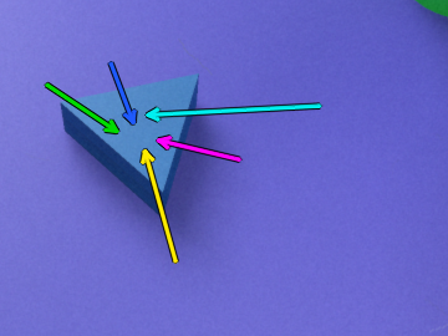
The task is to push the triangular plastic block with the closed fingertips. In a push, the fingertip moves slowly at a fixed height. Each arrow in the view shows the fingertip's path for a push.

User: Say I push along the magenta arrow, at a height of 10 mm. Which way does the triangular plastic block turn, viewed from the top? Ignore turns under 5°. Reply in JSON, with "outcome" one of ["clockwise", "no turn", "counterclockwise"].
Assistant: {"outcome": "no turn"}

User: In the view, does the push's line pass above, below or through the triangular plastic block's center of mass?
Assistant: Through it

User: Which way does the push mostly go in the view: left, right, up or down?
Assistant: left

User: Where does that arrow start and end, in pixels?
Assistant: From [239, 159] to [159, 140]
